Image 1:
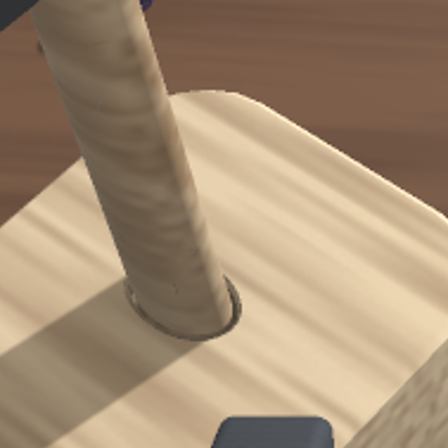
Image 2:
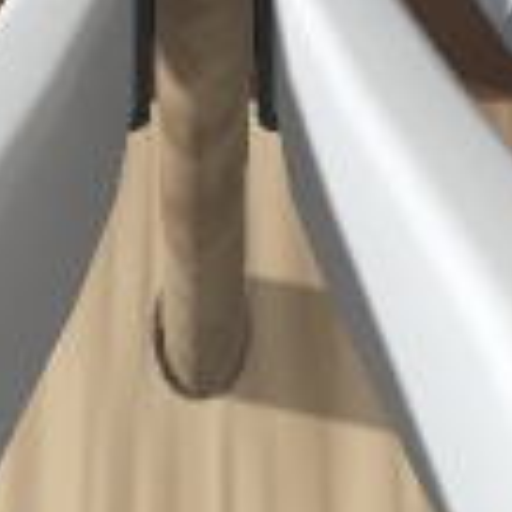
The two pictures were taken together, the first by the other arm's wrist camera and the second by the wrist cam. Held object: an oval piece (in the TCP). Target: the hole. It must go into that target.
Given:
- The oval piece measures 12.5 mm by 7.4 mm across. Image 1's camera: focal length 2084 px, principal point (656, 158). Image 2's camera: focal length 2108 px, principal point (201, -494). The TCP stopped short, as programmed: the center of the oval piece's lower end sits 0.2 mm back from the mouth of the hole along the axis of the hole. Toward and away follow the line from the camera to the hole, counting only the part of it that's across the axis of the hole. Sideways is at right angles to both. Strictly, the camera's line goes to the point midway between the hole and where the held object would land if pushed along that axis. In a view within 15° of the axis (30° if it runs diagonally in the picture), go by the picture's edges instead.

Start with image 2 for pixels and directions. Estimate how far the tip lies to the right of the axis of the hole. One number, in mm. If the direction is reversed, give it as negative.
0.2
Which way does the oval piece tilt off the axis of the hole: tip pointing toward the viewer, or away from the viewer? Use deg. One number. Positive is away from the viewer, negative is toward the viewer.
0
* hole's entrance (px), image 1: (182, 295)
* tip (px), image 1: (181, 296)
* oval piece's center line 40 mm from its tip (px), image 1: (92, 33)
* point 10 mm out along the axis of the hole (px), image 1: (162, 237)
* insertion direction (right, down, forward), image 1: [0.02, 0.62, 0.78]
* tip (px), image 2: (203, 326)
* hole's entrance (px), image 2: (201, 328)
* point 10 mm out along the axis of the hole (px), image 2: (201, 269)
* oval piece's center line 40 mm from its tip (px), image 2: (203, 63)
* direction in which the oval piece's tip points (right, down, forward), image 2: [0.00, 0.77, 0.63]
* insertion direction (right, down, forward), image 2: [0.00, 0.77, 0.63]
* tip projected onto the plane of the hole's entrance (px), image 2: (203, 327)
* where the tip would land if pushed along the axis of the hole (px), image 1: (181, 297)
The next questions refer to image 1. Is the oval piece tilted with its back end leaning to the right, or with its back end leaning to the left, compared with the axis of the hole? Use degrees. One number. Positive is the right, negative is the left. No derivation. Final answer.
0
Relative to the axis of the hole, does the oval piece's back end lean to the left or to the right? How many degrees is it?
0°
